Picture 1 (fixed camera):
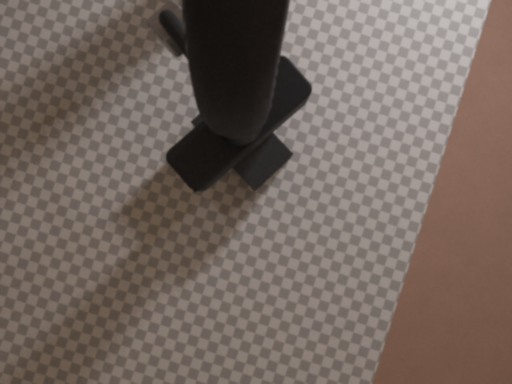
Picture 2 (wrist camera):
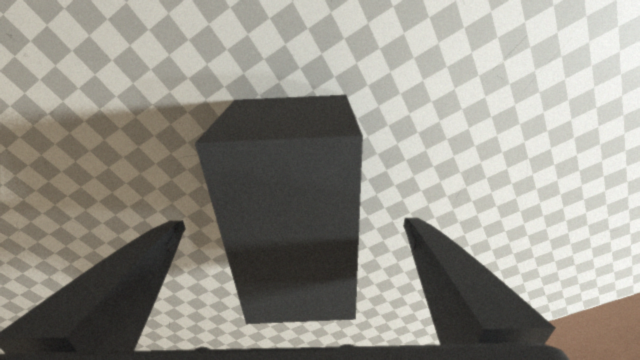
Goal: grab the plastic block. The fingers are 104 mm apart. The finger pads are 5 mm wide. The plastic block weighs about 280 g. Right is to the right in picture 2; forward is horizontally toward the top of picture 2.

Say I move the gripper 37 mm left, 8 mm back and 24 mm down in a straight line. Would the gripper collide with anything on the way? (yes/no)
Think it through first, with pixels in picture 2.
Path of the gripper's tip: (294, 223) to (232, 208)
Height above the table: 37 mm to 14 mm
After 30 mm, a finger hits the plastic block at (352, 235).
Answer: yes
